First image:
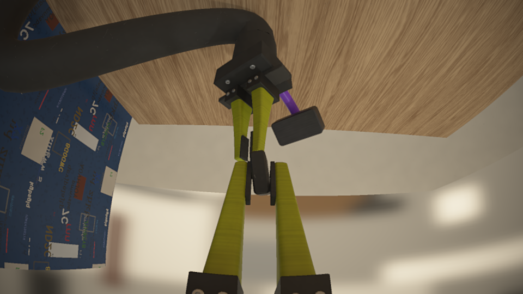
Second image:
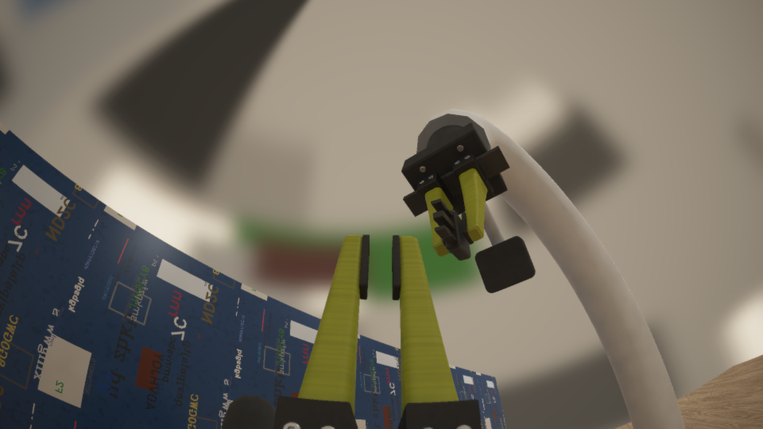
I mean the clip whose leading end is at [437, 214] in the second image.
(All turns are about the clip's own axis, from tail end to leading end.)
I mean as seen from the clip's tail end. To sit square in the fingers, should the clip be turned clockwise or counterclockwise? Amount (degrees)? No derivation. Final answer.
Clockwise, 8.0°
